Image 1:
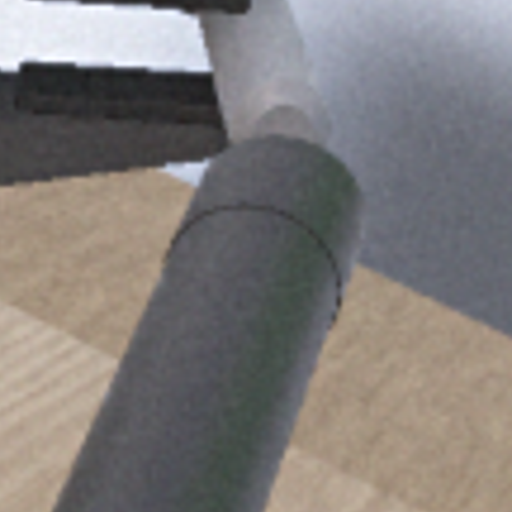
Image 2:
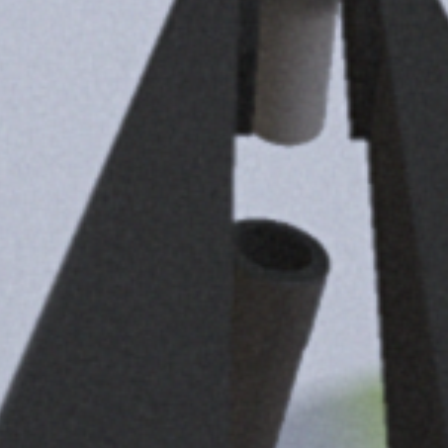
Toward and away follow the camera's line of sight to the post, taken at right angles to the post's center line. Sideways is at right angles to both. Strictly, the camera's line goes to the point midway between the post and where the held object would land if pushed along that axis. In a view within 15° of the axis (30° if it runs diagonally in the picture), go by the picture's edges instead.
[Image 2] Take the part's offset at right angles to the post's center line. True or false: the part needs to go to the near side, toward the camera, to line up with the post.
False
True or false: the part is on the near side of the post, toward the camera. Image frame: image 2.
True
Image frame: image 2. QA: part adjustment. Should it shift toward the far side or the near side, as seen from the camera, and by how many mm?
Far side, 1.9 mm
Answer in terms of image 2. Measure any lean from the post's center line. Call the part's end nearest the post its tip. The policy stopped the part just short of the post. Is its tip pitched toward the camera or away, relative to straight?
Its tip is pitched away from the camera.
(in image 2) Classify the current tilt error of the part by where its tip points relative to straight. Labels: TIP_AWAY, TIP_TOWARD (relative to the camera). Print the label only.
TIP_AWAY
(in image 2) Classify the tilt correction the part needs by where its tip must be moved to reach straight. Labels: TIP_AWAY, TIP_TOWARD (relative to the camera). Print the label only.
TIP_TOWARD
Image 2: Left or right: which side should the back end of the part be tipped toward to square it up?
Right
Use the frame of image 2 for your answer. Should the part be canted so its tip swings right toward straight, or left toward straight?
Left
